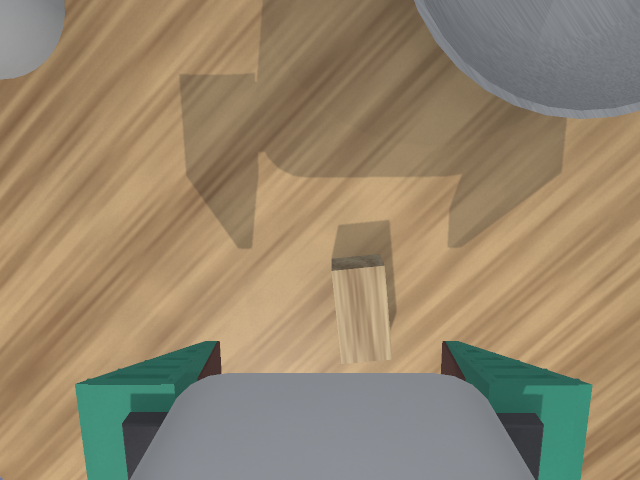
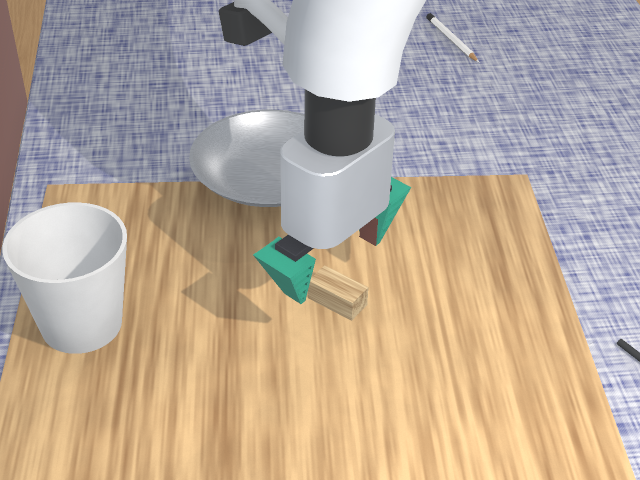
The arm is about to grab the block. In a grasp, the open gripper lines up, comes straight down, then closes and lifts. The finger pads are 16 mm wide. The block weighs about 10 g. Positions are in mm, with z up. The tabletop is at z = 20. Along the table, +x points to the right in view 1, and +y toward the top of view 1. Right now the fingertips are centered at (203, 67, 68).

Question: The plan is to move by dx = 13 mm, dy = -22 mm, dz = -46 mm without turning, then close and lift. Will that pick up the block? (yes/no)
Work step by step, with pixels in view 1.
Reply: Open fingertips: (274, 358) and (445, 358)
Their height above the table: 3 mm
Way in: clear.
The fingers overlap it by 16 mm from their tips.
Width at the pads: 20 mm
Once gripped, the pads press on it head-on.
Weight: about 10 g
Center of mass: (361, 307), 20 mm horizontally from the middle of where it's gripped
The pads can hold that.
Answer: yes
